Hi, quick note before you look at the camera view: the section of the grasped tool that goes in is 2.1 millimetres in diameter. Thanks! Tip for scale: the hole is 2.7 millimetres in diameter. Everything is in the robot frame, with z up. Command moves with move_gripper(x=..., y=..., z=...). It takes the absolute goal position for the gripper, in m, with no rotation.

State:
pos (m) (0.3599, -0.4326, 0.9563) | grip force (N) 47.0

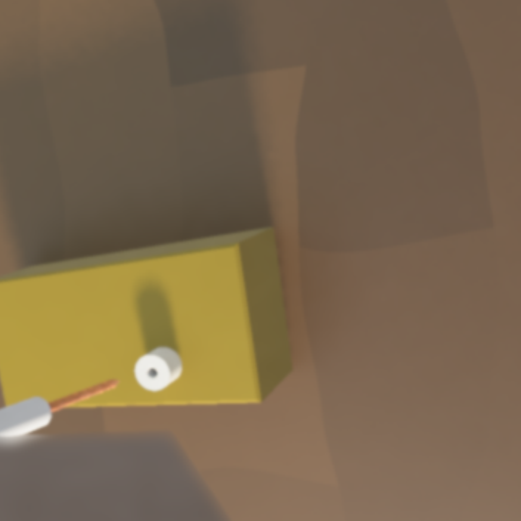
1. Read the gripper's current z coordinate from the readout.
0.9563
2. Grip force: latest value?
47.0 N
